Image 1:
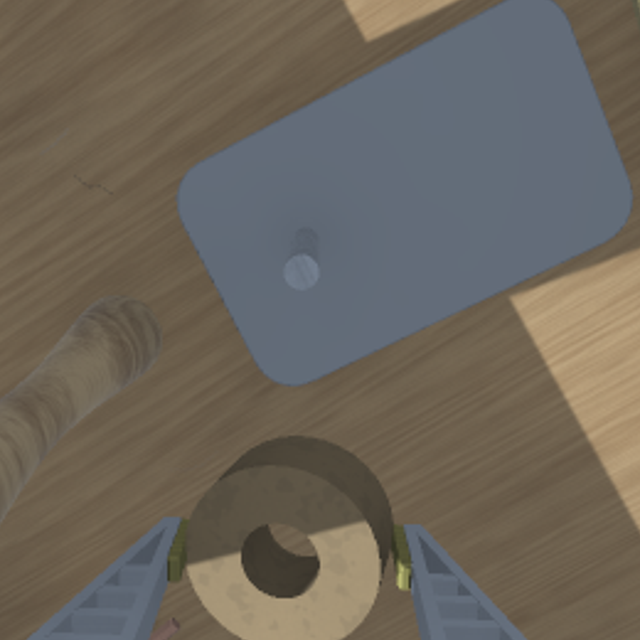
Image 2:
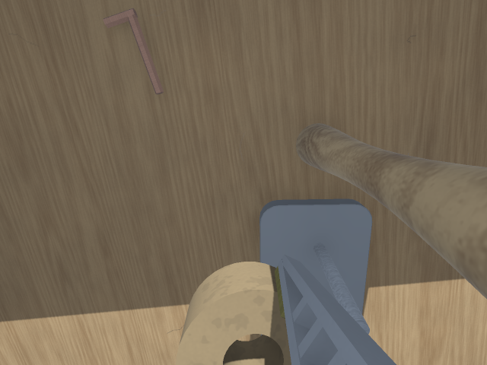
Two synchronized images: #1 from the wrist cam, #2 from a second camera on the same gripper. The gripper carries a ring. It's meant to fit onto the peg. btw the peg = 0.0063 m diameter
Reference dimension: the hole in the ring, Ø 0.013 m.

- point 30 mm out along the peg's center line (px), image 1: (297, 300)

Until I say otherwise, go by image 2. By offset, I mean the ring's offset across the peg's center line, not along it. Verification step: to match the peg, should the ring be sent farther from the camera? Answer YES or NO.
YES
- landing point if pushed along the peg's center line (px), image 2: (248, 285)
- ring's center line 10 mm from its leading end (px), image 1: (289, 545)
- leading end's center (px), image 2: (246, 318)
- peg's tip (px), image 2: (360, 331)
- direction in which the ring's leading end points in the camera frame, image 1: [0.24, -0.25, 0.94]

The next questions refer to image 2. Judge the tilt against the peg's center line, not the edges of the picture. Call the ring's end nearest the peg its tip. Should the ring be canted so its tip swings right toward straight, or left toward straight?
Right

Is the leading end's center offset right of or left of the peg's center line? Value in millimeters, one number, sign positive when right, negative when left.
-32

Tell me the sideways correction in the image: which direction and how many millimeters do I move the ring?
Right, 32 mm
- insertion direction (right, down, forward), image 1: [0.02, -0.28, 0.96]
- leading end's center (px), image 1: (303, 522)
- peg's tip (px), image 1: (301, 272)
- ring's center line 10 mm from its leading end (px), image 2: (250, 343)

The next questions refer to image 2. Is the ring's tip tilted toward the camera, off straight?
No.

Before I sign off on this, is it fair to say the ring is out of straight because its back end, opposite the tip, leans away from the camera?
No
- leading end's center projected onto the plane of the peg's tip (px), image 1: (304, 491)
